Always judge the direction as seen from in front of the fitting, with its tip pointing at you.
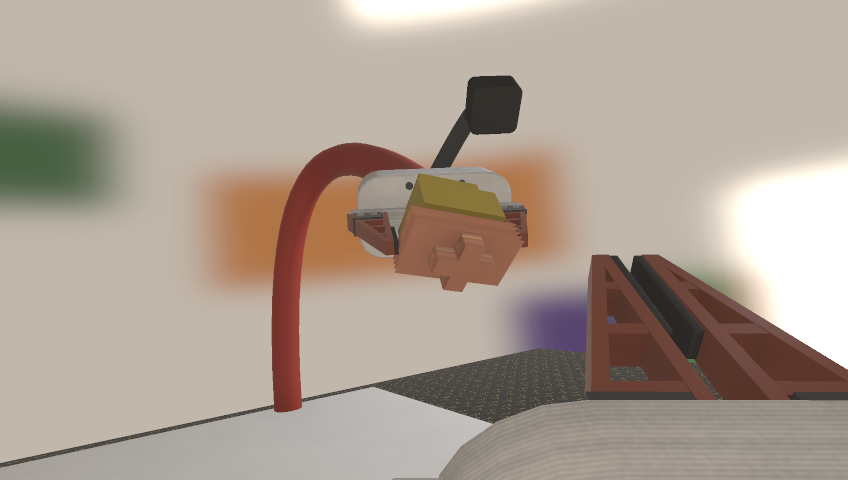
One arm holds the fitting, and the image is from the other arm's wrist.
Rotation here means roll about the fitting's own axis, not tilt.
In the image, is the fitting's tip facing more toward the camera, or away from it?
Toward
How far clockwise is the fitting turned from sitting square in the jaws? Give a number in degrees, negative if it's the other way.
+17
